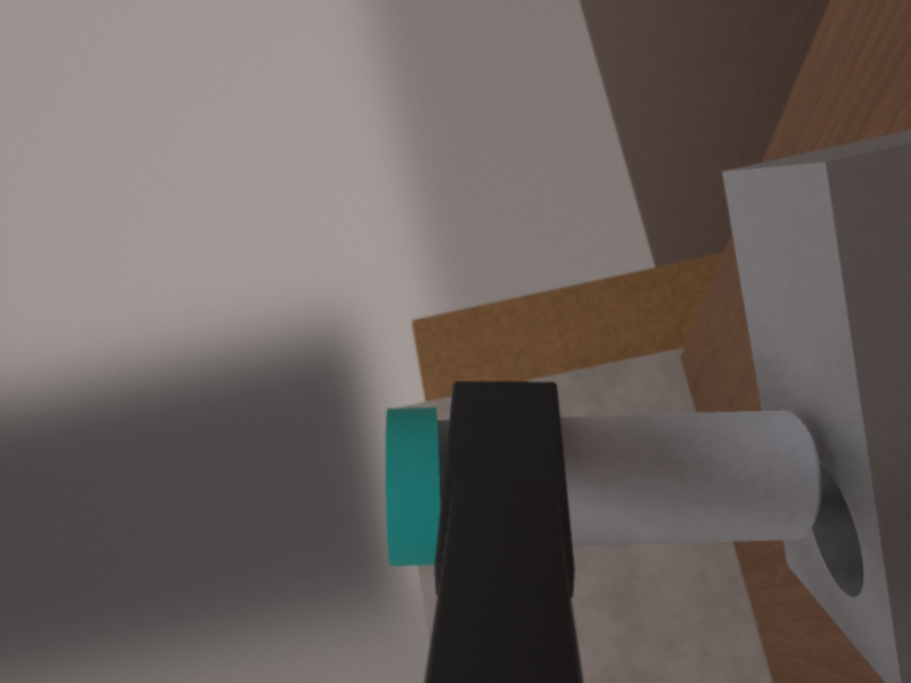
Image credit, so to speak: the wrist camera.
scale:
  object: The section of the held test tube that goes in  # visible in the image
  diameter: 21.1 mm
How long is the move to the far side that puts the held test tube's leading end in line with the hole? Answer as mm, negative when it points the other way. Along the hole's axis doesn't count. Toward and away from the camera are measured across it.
+3
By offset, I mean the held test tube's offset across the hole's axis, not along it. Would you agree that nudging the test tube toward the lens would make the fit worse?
Yes
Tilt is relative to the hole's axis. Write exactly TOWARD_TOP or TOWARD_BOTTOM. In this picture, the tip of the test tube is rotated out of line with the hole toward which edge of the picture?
TOWARD_BOTTOM
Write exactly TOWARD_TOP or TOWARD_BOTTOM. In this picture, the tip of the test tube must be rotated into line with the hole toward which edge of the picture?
TOWARD_TOP
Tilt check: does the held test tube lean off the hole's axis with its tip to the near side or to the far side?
Far side
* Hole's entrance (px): (832, 528)
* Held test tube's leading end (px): (794, 474)
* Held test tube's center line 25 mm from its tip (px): (645, 478)
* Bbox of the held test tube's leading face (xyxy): [771, 417, 821, 532]
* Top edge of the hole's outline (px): (812, 463)
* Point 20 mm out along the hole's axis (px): (712, 551)
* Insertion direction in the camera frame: [0.98, -0.21, -0.06]
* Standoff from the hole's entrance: 4 mm
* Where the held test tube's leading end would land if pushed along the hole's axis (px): (820, 468)
